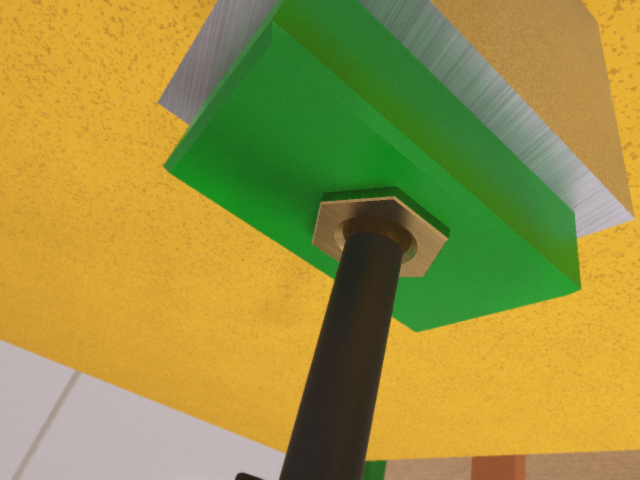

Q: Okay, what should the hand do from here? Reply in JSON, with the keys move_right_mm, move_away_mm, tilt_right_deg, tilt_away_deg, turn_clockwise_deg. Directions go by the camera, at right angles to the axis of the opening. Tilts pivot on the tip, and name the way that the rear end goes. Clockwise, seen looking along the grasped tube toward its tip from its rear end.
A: {"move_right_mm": 0.0, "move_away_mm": 0.0, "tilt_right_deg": 0, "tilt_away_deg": 0, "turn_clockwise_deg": 0}
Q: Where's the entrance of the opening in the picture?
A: (375,242)
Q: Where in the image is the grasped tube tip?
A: (373,250)
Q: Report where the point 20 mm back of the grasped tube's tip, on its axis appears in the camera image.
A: (353,335)
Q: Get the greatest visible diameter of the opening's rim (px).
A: 71
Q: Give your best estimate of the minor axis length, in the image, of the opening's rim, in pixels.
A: 41
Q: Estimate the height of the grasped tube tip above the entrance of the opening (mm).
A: 2.1
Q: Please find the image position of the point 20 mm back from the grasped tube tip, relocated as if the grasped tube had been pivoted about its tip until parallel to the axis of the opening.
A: (353,335)
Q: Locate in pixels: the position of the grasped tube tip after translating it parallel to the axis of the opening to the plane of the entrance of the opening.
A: (375,242)
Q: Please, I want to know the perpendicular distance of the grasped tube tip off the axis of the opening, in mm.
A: 0.0
